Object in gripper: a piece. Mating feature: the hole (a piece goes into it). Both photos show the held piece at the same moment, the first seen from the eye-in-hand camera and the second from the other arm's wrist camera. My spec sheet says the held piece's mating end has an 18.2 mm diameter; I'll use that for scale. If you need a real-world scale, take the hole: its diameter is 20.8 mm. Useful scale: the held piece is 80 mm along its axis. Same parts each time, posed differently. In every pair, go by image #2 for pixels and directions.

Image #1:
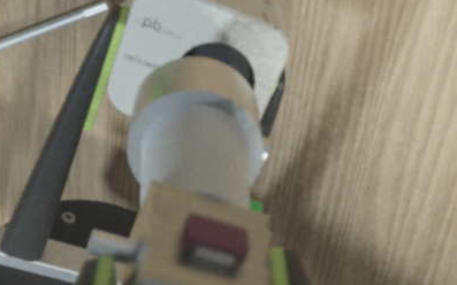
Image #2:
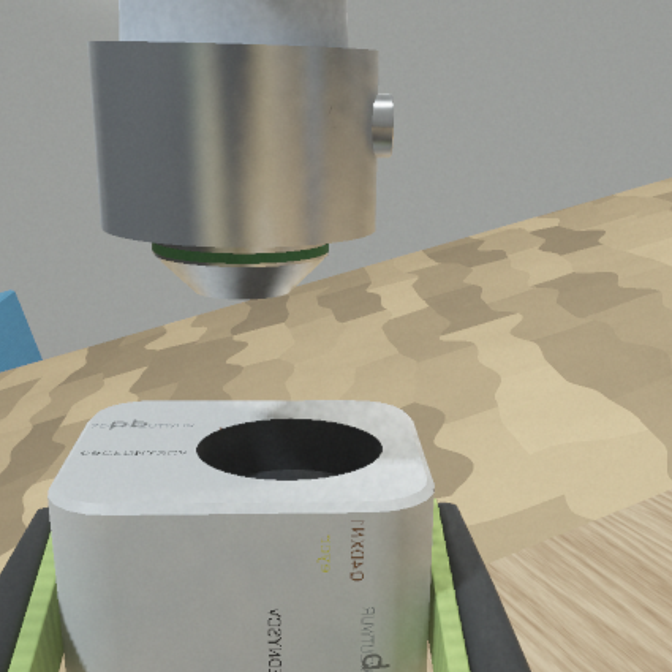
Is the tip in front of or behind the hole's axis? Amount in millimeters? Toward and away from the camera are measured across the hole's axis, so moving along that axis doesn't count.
0.7 mm behind
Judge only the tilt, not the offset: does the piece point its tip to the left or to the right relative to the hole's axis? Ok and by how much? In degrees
0.0 degrees
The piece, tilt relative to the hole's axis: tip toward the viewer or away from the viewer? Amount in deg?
0.0 degrees
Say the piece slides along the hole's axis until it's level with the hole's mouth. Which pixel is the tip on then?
(246, 445)
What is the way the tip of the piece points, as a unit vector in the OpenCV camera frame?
[-0.03, 0.93, 0.36]

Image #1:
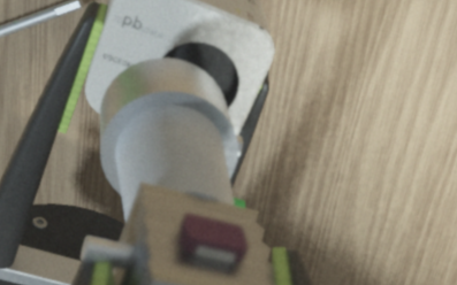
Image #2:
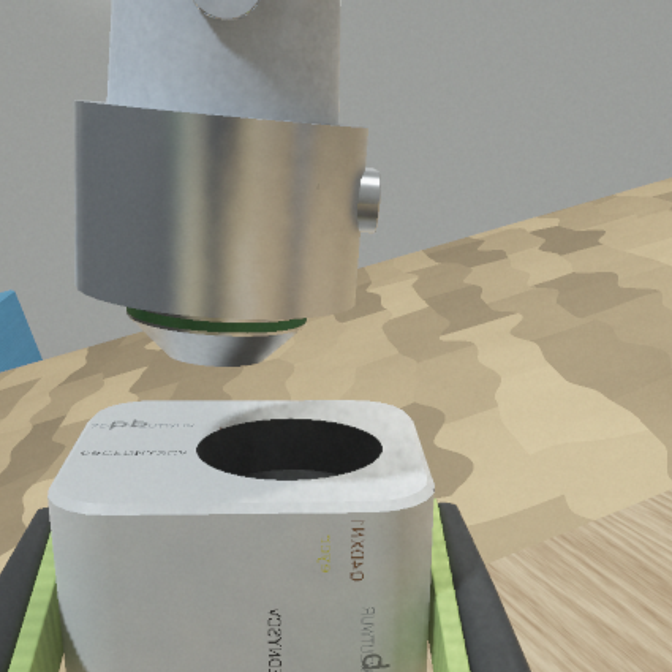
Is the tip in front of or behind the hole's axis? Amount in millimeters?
3.2 mm in front
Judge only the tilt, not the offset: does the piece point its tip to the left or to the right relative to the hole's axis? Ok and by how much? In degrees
4.0 degrees left
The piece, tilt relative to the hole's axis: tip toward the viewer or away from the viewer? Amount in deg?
1.6 degrees toward
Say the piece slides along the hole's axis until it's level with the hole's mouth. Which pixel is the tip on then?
(220, 458)
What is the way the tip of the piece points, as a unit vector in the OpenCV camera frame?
[-0.09, 0.94, 0.33]

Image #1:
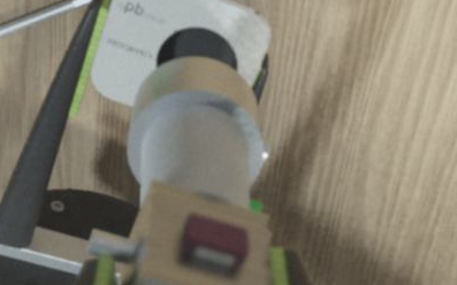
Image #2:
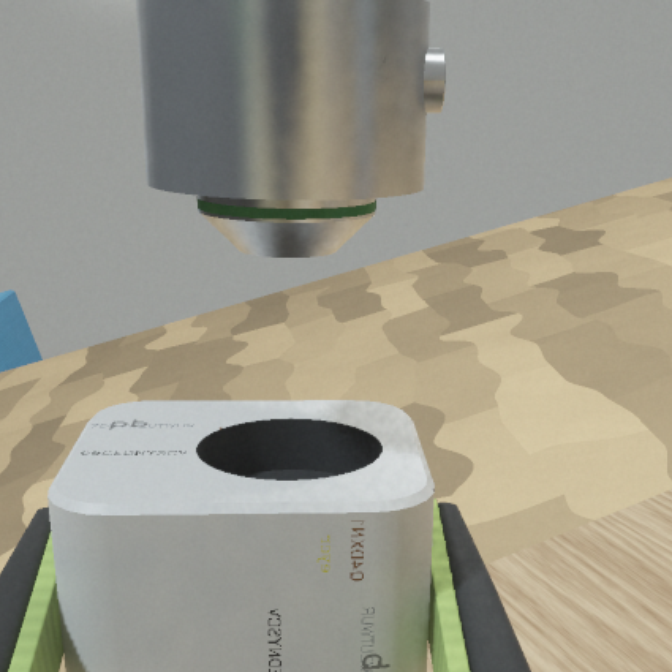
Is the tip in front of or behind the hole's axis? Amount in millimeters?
0.0 mm
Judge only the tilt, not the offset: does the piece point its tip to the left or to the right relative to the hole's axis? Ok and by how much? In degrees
0.0 degrees
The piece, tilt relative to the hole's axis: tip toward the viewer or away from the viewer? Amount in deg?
0.0 degrees
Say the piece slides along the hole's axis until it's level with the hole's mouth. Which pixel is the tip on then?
(290, 447)
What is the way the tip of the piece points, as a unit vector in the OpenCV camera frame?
[-0.03, 0.93, 0.36]

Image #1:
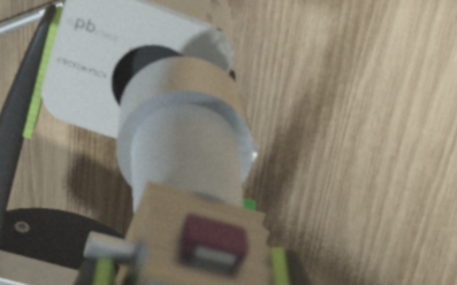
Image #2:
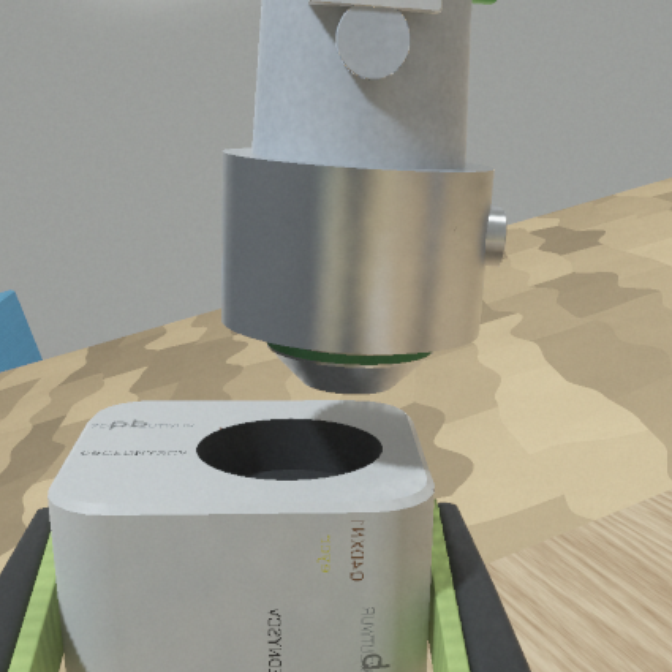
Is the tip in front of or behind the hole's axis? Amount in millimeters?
1.6 mm behind
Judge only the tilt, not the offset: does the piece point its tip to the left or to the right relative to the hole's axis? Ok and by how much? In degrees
2.3 degrees left
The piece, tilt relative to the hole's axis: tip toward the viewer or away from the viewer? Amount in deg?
0.9 degrees toward
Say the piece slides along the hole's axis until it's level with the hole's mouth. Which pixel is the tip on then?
(347, 442)
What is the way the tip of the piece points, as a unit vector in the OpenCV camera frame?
[-0.07, 0.94, 0.35]

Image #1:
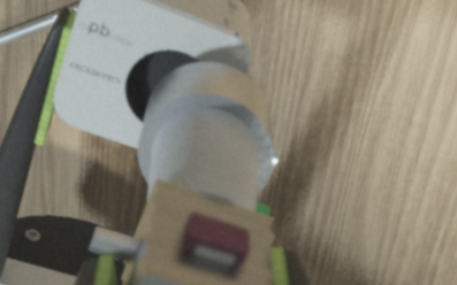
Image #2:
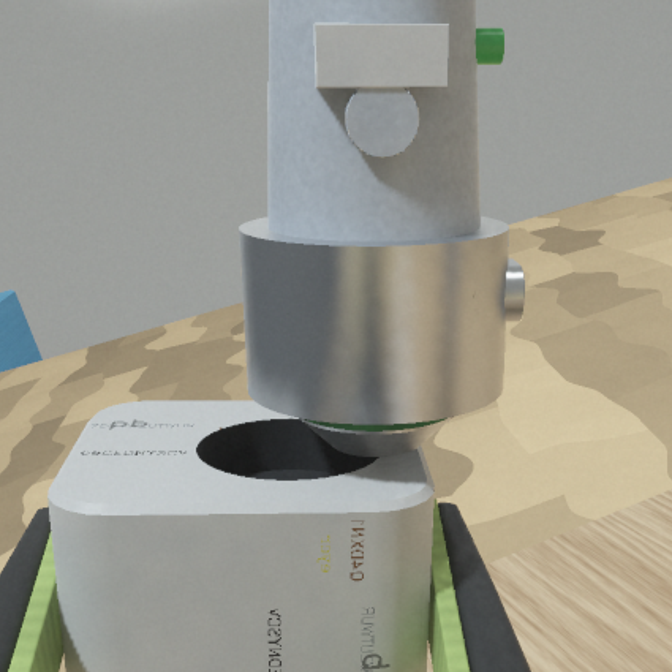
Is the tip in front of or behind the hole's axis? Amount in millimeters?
0.2 mm behind
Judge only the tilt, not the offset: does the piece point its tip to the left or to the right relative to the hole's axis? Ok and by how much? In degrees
1.5 degrees right
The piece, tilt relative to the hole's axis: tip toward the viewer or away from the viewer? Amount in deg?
0.1 degrees toward
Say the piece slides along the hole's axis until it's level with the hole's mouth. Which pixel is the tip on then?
(376, 447)
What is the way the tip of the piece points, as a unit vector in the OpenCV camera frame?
[0.00, 0.93, 0.36]
